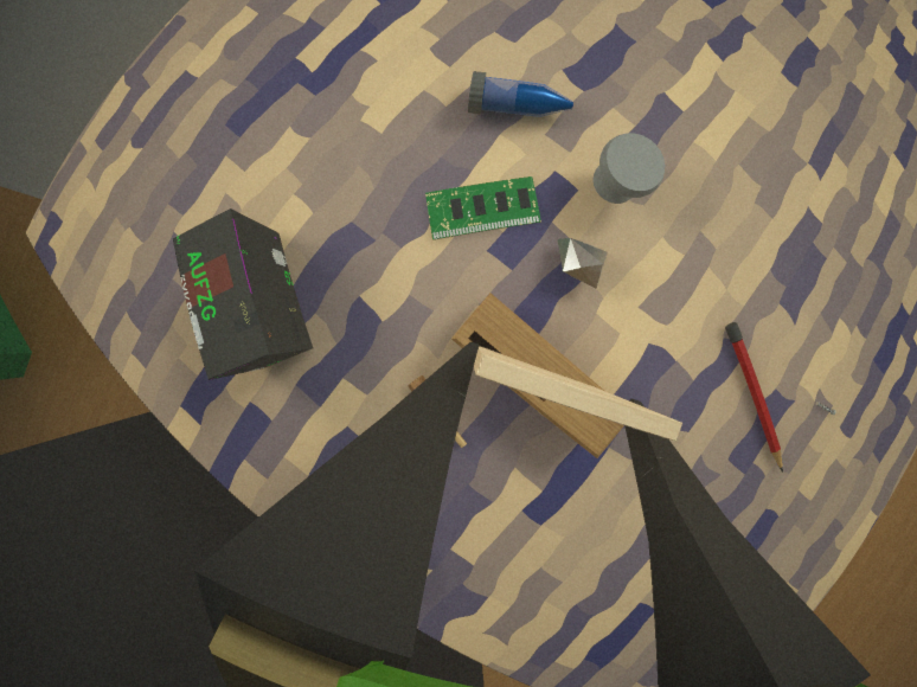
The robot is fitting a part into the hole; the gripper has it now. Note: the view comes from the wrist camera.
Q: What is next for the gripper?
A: Turn the part 20° clockwise, as seen from its tail end. Shift the part 4.7 mm left and 2.9 mm down in the image. Then slide it straight in.

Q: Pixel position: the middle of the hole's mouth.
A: [509, 367]

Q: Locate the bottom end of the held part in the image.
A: [533, 372]

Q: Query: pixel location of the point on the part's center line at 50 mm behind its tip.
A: [559, 386]

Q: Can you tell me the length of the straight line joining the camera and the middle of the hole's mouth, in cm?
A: 24.4 cm

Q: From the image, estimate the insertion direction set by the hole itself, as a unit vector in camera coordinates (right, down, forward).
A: [-0.15, -0.01, 0.99]

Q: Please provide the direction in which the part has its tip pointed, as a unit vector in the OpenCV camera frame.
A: [-0.16, 0.00, 0.99]

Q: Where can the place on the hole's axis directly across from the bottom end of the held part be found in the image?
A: [522, 379]

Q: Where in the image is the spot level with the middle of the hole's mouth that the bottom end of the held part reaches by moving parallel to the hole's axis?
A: [518, 361]

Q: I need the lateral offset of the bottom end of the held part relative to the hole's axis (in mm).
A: 5.5 mm
